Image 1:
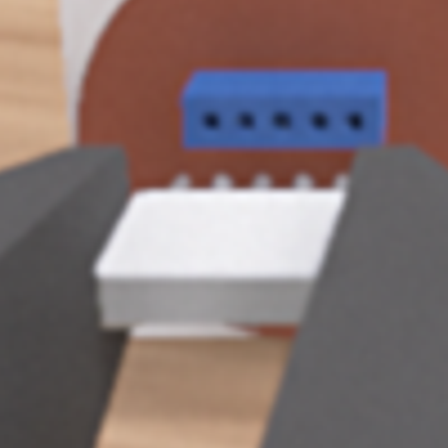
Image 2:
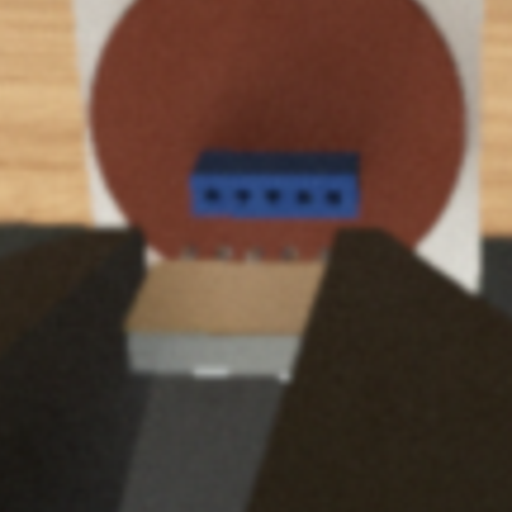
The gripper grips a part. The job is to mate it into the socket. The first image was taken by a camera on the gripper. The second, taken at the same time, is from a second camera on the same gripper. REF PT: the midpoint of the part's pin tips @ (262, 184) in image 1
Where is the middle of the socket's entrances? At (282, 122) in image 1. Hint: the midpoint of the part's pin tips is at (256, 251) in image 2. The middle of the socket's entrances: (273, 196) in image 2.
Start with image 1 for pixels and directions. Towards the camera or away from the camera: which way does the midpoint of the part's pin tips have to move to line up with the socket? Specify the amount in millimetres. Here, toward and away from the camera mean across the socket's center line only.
0.1 mm towards
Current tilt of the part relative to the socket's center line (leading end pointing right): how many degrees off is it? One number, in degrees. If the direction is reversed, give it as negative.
0
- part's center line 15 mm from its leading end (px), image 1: (236, 263)
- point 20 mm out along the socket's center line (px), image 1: (252, 208)
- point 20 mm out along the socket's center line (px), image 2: (250, 277)
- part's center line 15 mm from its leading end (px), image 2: (236, 322)
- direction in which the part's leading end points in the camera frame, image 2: [-0.02, -0.30, 0.95]
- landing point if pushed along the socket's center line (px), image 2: (272, 195)
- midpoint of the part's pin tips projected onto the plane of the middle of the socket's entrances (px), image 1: (283, 123)
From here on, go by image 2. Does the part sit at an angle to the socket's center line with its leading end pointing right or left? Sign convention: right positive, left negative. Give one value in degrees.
0
